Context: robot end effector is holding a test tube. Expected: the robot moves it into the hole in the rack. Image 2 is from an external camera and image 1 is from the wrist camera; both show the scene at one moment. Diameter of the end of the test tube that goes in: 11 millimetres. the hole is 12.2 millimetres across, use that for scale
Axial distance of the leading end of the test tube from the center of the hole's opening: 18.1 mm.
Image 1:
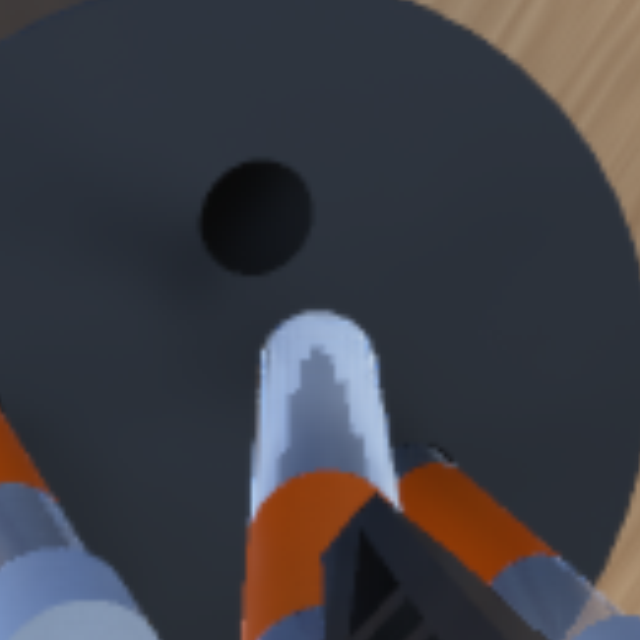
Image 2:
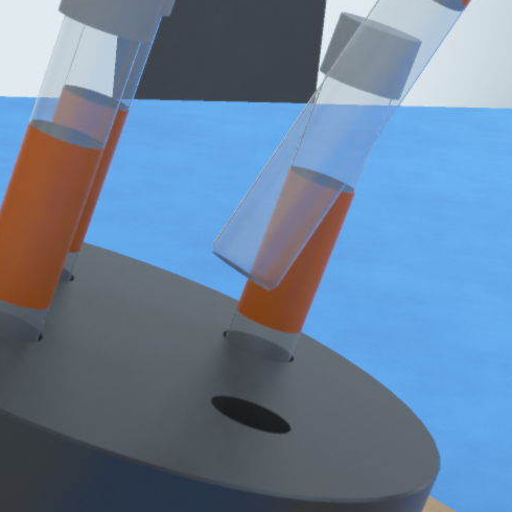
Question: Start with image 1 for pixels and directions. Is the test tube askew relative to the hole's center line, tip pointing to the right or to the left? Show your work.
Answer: Tip at [317, 366]
30 mm back along its center line: [322, 464]
If it were straight, that would be at [453, 486]
The difference has a component of 122.5 px to the left
At about 11.68 px/mm, that's 122.5 / 11.68 = 10.5 mm
Its tail end leans asin(10.5 / 30) = 20° that way, so its tip points to the right
So: Right
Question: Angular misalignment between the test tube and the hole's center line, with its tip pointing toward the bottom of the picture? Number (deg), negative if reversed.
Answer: 5
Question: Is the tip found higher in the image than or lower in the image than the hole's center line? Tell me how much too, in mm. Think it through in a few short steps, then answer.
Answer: Tip at [317, 366], hole at [256, 218]
Gap along the axis ≈ 18.1 mm
Pushed straight in, it lands at [253, 309]
Its miss has a component of 90.7 px toward the bottom of the picture
Scale that way ≈ 9.35 px/mm
Offset = 90.7 / 9.35 = 9.7 mm
So: 9.7 mm lower
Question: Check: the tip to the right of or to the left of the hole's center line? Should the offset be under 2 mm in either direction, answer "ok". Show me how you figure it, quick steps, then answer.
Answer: Tip at [317, 366], hole at [256, 218]
Gap along the axis ≈ 18.1 mm
Pushed straight in, it lands at [253, 309]
Its miss has a component of 4.5 px to the left
Scale that way ≈ 9.3 px/mm
Offset = 4.5 / 9.3 = 0.5 mm
So: ok
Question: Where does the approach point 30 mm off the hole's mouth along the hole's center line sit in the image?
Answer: [372, 305]
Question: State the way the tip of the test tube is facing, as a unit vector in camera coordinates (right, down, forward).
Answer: [-0.03, -0.27, 0.96]
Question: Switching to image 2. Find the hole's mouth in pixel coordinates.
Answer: [250, 414]
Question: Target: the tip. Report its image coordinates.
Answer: [240, 270]
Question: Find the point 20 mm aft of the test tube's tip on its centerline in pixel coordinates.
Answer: [320, 153]
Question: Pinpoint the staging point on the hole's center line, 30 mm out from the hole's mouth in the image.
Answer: [326, 220]
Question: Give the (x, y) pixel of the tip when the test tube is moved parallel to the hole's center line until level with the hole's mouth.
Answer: [197, 384]
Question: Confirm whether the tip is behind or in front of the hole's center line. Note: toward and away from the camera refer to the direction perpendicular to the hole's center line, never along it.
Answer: Behind
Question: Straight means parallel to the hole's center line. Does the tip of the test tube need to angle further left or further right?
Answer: Further right
